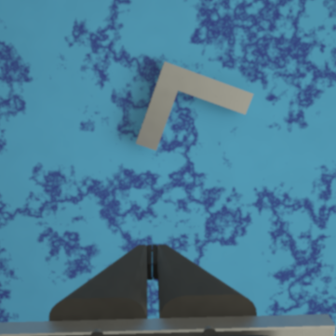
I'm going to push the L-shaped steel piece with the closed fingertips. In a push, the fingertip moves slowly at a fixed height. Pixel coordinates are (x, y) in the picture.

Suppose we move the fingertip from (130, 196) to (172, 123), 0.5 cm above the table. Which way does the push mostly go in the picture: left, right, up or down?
up

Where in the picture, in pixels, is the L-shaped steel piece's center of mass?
(184, 99)

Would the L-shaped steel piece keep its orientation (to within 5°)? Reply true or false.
true
